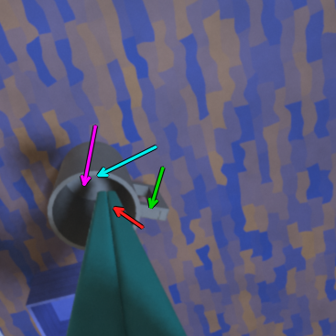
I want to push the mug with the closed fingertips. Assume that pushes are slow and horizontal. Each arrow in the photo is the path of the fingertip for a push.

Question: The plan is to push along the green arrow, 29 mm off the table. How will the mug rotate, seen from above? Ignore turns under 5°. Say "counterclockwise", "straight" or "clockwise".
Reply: clockwise
